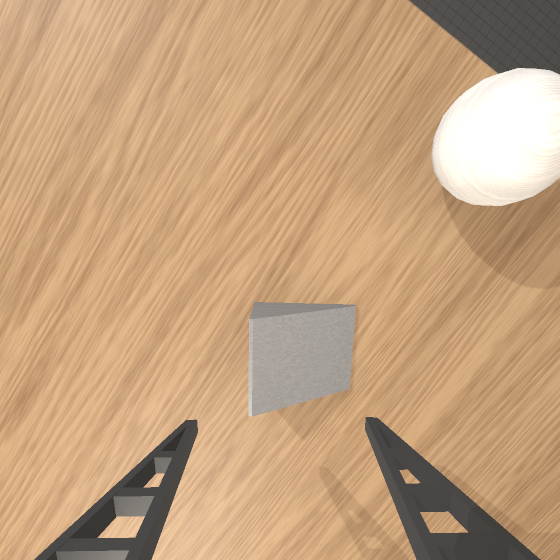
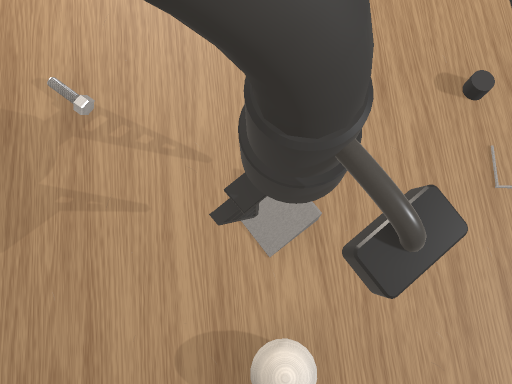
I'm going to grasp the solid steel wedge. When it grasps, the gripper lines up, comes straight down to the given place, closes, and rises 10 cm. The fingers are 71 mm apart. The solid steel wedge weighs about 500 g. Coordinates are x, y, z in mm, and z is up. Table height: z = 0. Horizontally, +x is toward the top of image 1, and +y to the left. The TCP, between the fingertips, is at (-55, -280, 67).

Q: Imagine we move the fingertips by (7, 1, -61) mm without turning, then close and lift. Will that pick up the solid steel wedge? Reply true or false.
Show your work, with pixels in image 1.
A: Open fingertips: (221, 349) and (336, 348)
Their height above the table: 7 mm
Way in: a finger hits the solid steel wedge at (337, 344).
Answer: false

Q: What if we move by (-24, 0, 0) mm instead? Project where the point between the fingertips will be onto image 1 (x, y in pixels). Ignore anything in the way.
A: (281, 473)

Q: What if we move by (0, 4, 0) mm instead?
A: (272, 424)
